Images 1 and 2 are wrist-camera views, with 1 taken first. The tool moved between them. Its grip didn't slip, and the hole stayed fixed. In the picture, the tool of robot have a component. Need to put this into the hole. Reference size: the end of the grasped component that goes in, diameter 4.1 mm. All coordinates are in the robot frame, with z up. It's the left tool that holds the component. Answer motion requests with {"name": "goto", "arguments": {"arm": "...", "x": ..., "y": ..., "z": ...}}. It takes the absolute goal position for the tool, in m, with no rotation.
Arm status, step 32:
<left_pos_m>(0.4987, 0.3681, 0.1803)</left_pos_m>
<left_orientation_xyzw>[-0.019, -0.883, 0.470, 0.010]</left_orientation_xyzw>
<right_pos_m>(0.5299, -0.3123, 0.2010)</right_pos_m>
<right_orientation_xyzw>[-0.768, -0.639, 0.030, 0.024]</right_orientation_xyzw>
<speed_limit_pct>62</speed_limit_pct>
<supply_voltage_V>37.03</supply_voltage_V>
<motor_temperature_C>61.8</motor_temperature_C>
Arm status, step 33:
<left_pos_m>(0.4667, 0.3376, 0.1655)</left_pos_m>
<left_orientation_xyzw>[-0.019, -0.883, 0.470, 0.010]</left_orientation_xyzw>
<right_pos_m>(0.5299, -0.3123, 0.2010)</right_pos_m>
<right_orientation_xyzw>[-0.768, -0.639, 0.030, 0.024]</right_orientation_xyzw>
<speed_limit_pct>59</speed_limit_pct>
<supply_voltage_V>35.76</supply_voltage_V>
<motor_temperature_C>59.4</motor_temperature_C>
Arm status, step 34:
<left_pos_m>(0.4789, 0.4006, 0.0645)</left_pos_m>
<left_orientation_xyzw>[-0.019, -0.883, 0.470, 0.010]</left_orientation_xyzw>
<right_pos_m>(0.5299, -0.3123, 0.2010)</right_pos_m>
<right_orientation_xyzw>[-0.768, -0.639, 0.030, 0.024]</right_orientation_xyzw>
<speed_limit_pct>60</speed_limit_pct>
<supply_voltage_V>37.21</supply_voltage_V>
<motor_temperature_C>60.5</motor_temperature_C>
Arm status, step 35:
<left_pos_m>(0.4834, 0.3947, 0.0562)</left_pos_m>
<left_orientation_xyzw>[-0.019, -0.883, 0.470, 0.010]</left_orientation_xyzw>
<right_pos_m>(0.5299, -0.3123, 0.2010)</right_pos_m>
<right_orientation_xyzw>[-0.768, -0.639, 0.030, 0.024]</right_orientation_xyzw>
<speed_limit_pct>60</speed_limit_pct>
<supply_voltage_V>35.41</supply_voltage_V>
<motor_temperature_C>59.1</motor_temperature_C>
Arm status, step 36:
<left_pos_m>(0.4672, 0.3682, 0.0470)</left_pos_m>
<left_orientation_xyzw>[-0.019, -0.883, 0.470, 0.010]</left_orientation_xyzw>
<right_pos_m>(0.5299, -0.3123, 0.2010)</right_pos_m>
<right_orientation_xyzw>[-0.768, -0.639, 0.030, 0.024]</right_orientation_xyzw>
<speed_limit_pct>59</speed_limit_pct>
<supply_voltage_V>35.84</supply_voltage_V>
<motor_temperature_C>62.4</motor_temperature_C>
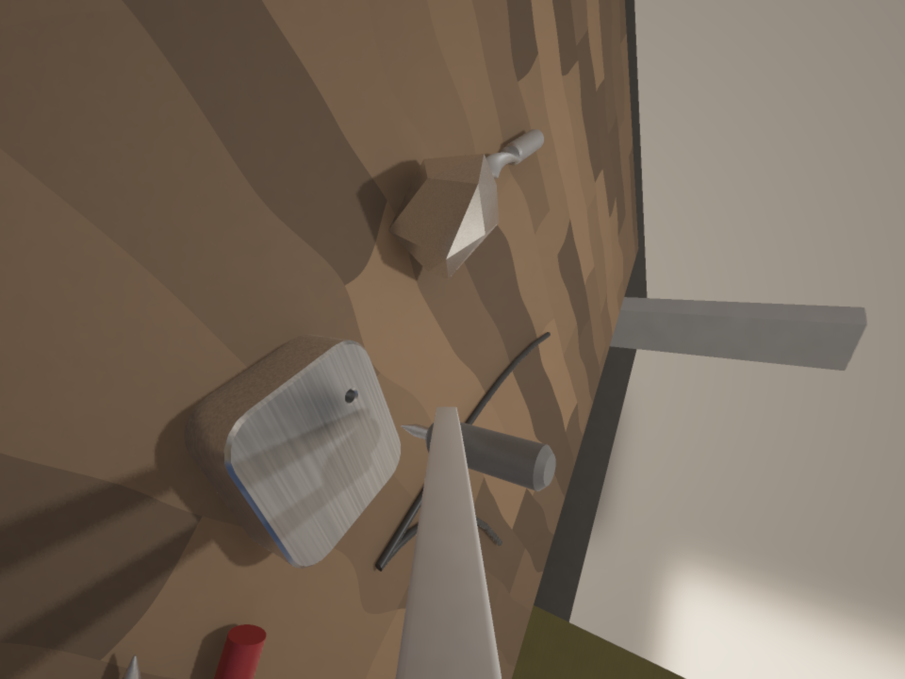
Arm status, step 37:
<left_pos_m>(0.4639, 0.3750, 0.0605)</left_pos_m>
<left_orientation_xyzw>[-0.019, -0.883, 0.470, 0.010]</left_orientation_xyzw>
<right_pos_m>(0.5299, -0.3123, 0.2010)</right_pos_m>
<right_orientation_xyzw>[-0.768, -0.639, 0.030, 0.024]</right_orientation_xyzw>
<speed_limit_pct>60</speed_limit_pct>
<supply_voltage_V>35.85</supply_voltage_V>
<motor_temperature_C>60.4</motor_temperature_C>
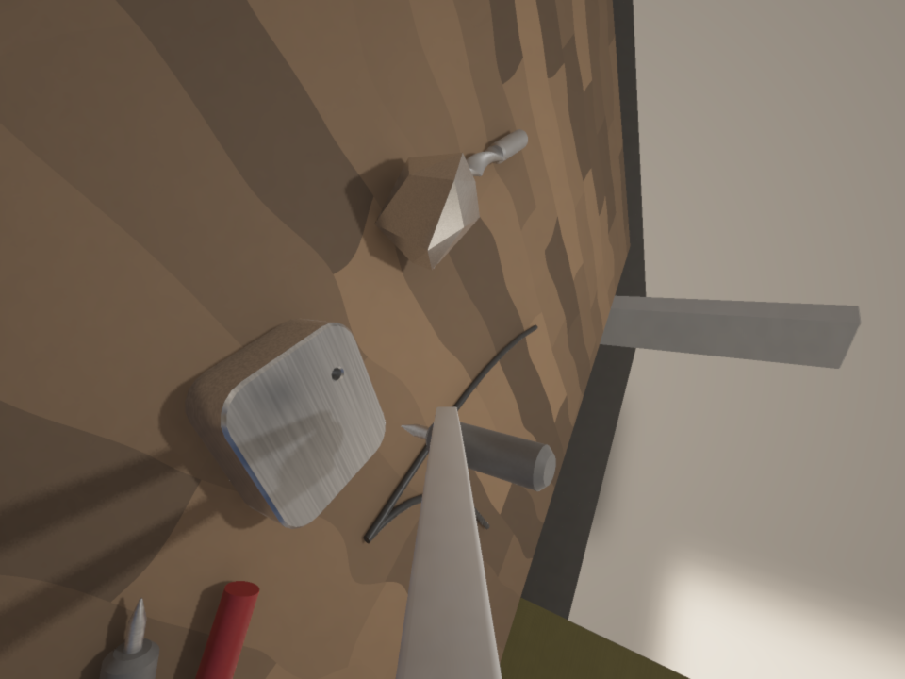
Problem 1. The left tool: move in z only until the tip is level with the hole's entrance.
{"name": "goto", "arguments": {"arm": "left", "x": 0.4639, "y": 0.3750, "z": 0.0382}}
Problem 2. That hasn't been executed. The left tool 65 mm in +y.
{"name": "goto", "arguments": {"arm": "left", "x": 0.4639, "y": 0.4400, "z": 0.0605}}
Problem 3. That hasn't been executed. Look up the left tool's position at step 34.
(0.4789, 0.4006, 0.0645)
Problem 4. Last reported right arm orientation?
[-0.768, -0.639, 0.030, 0.024]
